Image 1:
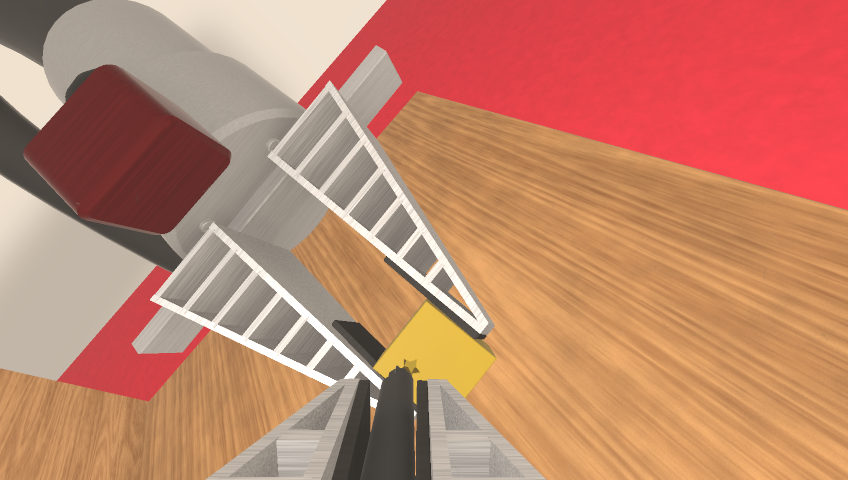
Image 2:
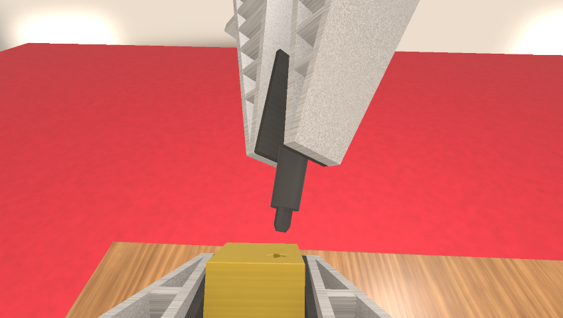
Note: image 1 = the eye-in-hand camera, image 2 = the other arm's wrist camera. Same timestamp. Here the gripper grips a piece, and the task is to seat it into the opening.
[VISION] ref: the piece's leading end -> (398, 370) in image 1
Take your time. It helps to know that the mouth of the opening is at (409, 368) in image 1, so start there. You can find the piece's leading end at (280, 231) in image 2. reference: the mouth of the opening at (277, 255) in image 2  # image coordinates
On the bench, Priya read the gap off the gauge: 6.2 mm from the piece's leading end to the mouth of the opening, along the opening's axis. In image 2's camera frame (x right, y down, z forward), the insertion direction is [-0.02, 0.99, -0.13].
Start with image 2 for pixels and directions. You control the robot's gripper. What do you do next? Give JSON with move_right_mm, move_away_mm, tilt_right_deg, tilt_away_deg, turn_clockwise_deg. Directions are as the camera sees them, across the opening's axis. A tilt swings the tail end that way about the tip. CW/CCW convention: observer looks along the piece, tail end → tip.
{"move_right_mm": -0.6, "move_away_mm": 2.4, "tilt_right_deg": -9, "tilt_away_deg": -11, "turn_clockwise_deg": -24}
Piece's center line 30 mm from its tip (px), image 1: (389, 461)
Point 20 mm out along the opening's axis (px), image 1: (402, 393)
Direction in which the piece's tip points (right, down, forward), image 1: [-0.01, -0.18, 0.98]
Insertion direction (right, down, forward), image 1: [0.04, 0.06, 1.00]
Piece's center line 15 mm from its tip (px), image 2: (290, 174)
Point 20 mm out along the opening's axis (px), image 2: (279, 177)
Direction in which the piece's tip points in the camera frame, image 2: [-0.17, 0.93, -0.32]
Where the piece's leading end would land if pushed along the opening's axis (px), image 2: (280, 257)
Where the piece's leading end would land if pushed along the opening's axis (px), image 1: (401, 363)
